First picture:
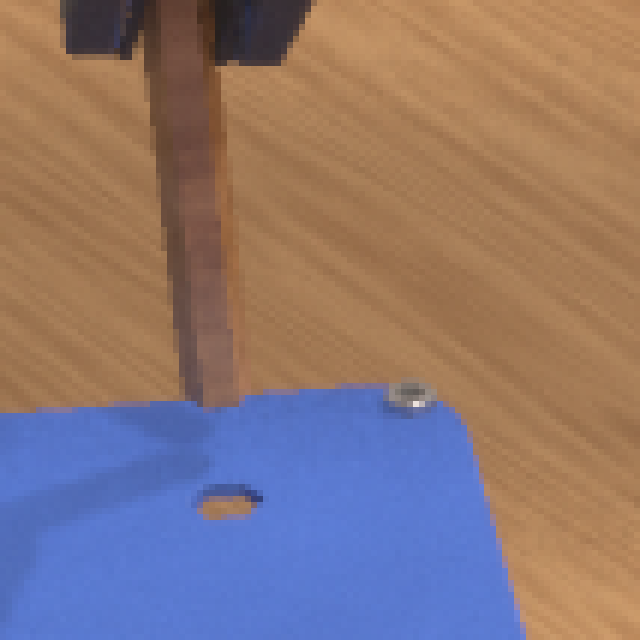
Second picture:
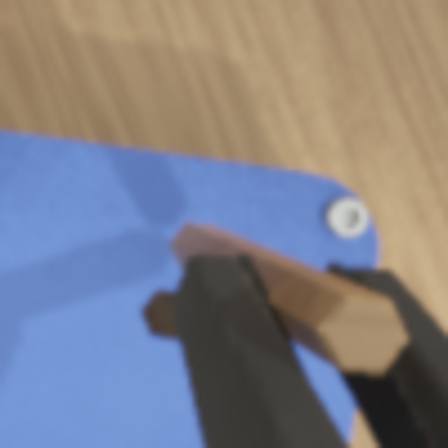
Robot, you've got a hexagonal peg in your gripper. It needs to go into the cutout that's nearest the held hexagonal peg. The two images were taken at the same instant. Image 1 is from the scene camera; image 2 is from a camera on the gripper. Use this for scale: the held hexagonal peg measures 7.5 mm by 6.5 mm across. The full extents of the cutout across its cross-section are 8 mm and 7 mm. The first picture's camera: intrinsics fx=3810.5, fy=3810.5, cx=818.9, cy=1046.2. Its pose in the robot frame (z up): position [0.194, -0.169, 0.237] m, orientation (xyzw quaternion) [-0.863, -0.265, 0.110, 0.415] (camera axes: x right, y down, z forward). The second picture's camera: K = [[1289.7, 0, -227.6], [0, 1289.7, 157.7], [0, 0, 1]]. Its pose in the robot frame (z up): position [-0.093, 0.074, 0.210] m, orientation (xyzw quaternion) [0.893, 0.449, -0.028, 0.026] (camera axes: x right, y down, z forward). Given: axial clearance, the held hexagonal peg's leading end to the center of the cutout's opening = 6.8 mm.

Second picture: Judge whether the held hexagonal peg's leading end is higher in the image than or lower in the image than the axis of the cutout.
Higher
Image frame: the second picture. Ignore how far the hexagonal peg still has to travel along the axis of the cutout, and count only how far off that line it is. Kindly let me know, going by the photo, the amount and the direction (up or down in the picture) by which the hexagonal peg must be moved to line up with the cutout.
Down, 10.3 mm
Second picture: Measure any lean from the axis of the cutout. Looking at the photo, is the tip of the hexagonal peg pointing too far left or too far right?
It's pointing too far right.
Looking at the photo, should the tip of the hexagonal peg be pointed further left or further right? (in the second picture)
It should be pointed further left.
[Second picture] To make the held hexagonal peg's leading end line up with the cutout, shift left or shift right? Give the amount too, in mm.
Left, 2.0 mm
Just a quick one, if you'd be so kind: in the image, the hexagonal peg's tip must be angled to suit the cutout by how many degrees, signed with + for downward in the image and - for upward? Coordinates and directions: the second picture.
+2°
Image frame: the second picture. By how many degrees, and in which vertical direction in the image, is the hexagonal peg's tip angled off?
2° up
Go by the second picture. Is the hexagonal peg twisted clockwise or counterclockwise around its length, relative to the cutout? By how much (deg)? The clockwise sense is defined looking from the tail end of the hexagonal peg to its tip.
Counterclockwise, 3°
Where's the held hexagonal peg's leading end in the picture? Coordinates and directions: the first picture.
[218, 394]
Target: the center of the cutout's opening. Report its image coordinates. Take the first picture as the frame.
[225, 500]
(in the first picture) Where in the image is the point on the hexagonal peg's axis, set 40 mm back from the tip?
[179, 50]
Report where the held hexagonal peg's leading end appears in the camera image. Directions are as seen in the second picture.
[195, 246]
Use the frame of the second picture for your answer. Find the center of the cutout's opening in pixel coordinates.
[168, 315]
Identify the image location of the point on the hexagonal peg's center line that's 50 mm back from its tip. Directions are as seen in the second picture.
[308, 306]
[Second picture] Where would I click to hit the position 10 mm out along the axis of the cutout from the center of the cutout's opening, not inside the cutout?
[185, 325]
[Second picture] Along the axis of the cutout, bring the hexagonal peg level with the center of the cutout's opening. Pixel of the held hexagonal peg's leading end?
[183, 242]
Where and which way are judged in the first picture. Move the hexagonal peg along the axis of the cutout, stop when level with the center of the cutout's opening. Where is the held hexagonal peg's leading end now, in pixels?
[222, 450]
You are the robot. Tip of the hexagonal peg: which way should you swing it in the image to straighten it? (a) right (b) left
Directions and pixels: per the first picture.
b
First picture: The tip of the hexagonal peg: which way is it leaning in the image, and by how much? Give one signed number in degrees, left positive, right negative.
-2°
